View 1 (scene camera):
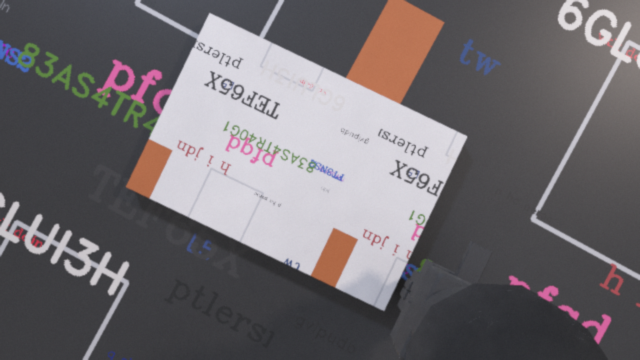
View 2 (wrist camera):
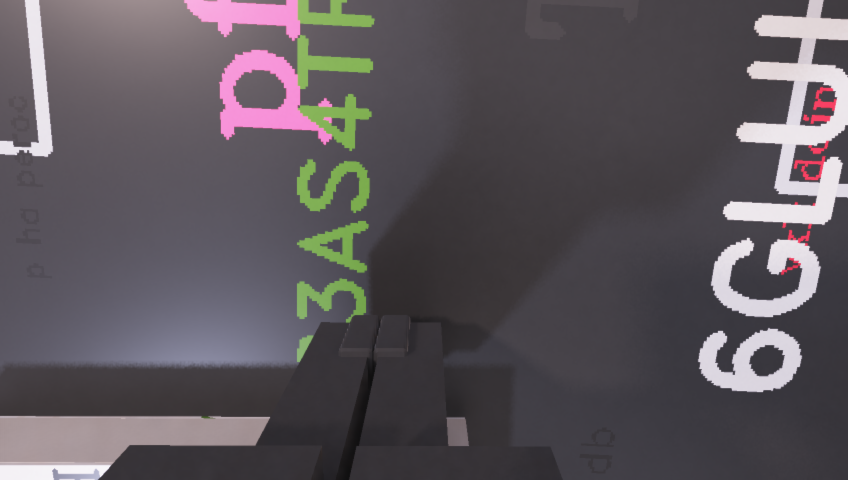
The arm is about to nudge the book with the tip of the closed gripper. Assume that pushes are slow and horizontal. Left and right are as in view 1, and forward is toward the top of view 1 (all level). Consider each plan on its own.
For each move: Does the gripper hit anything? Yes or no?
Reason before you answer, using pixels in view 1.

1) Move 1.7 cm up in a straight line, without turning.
Path of the gripper's tip: (422, 295) to (426, 299)
Height above the table: 1.5 cm to 3.1 cm
Nothing is in the way.
Answer: No

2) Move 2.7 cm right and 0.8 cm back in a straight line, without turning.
Path of the gripper's tip: (422, 295) to (464, 308)
Height above the table: 1.5 cm to 1.5 cm
Nothing is in the way.
Answer: No

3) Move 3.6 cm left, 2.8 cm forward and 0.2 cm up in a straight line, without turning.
Path of the gripper's tip: (422, 295) to (365, 252)
Height above the table: 1.5 cm to 1.6 cm
After 0.6 cm, a finger hits the book at (398, 280).
Answer: Yes

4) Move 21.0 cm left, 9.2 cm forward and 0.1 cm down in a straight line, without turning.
Path of the gripper's tip: (422, 295) to (94, 151)
Height above the table: 1.5 cm to 1.3 cm
After 0.6 cm, a finger hits the book at (396, 282).
Answer: Yes

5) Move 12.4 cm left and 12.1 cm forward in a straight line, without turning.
Path of the gripper's tip: (422, 295) to (227, 106)
Height above the table: 1.5 cm to 1.5 cm
After 0.6 cm, a finger hits the book at (398, 279).
Answer: Yes
